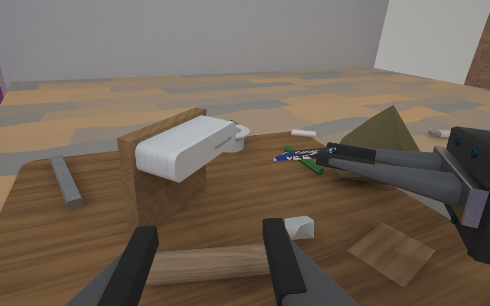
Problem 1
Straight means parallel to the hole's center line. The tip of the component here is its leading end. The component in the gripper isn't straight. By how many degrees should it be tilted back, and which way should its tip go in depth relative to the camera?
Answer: 12.7°, tip toward the camera

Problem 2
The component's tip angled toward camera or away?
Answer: away

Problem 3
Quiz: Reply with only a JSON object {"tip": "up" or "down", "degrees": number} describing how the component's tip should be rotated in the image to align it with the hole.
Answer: {"tip": "up", "degrees": 16.3}

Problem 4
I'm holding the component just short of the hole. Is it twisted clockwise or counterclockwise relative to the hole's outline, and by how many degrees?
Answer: Clockwise, 9.4 degrees.

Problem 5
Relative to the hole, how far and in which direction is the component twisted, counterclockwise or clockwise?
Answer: It's twisted 9.4° clockwise.

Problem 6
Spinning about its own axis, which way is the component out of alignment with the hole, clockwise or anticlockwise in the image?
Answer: It's out clockwise.
